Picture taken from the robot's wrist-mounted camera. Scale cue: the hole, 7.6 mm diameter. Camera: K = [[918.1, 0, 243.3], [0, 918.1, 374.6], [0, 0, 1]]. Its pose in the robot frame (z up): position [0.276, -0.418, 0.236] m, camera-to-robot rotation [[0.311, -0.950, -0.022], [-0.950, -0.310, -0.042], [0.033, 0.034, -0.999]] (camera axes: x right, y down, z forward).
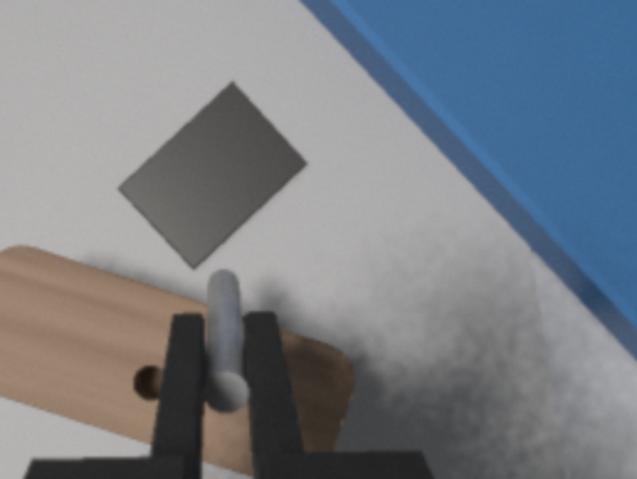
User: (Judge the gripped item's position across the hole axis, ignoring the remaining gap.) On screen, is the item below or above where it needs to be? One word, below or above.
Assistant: above
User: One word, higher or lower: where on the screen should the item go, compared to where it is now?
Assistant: lower
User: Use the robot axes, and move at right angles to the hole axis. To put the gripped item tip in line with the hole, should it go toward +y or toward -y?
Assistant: +y
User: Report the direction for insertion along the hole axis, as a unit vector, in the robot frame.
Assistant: [0.00, 0.00, -1.00]
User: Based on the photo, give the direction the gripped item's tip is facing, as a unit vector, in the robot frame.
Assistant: [0.30, 0.09, -0.95]
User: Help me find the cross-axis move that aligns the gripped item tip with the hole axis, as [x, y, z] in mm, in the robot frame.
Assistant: [-24.1, 8.1, 0.0]
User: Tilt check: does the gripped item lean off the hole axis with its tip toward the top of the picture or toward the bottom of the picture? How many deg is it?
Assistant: 18.6 degrees up
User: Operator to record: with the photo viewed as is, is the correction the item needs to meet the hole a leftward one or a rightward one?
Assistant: Leftward
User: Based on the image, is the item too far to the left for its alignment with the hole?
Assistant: No
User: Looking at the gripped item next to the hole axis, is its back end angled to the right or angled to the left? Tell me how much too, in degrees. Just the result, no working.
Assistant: 0.3 degrees left
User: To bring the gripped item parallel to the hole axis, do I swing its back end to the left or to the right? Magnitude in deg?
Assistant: 0.3 degrees right
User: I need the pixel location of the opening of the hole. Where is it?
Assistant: (150, 383)
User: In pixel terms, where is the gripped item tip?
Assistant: (223, 284)
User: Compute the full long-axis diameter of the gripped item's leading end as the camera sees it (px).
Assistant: 32
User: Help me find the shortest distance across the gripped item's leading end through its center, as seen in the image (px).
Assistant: 30
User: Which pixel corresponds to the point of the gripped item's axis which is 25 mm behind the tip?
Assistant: (224, 320)
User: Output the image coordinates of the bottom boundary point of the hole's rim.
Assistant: (151, 401)
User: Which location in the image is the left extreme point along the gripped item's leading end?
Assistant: (207, 284)
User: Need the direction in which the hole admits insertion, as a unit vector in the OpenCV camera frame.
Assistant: [-0.03, -0.03, 1.00]
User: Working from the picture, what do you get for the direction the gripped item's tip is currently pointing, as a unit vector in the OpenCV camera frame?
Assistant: [-0.03, -0.35, 0.94]
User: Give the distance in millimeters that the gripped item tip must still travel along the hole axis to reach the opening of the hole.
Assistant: Can't tell exactly from nearly end-on: about 0 to 19 mm. A side view would help.
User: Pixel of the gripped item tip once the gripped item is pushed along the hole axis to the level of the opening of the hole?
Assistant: (223, 285)
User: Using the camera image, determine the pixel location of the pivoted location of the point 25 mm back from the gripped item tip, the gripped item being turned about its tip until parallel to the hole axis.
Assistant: (225, 275)
